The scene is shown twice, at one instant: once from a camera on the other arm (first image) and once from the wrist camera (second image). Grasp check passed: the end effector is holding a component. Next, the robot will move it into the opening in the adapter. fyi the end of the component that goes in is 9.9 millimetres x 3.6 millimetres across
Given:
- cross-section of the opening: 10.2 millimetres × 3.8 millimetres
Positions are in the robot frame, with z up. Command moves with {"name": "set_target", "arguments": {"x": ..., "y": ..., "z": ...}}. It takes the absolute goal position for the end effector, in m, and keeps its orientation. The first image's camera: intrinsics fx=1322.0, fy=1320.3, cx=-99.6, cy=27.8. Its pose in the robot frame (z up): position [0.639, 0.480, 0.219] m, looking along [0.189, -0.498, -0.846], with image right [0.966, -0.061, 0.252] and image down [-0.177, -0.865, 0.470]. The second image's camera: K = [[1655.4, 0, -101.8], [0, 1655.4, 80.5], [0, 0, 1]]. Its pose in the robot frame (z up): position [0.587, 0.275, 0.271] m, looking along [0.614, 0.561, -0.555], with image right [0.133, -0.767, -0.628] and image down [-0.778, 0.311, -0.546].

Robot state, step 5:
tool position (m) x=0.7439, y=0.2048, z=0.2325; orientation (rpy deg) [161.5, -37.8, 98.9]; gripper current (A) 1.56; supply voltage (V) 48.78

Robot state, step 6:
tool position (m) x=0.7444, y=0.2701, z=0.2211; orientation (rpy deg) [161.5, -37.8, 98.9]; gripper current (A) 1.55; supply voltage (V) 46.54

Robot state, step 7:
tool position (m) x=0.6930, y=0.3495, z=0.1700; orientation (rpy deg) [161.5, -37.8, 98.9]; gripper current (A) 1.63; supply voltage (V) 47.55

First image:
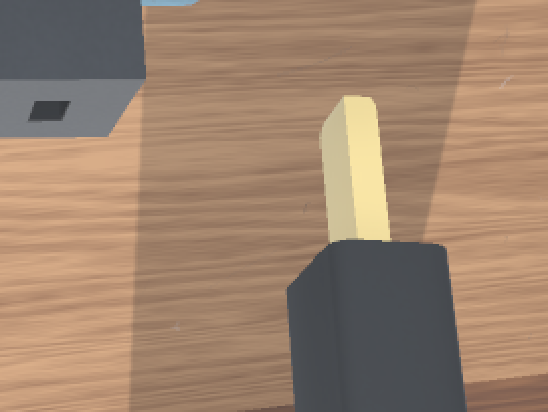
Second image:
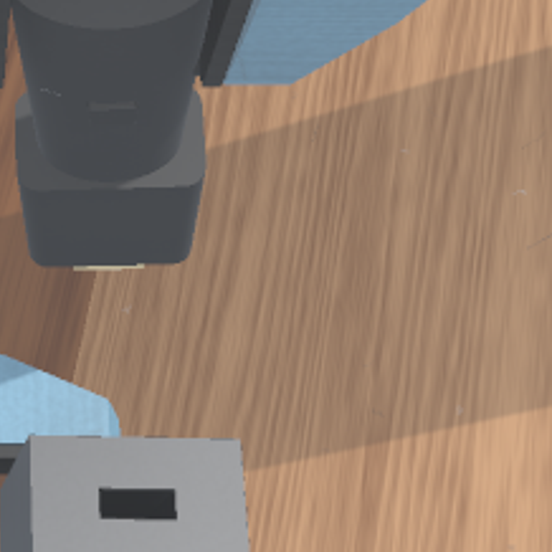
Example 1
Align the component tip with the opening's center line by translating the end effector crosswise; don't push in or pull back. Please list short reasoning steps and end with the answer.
Now at x=0.6930, y=0.3495, z=0.1700
Move by x=-0.0328, y=-0.0003, z=-0.0103
x: 0.6930 - 0.0328 = 0.6602
y: 0.3495 - 0.0003 = 0.3492
z: 0.1700 - 0.0103 = 0.1597
So: {"name": "set_target", "arguments": {"x": 0.6602, "y": 0.3492, "z": 0.1597}}

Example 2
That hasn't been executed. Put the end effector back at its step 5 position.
{"name": "set_target", "arguments": {"x": 0.7439, "y": 0.2048, "z": 0.2325}}
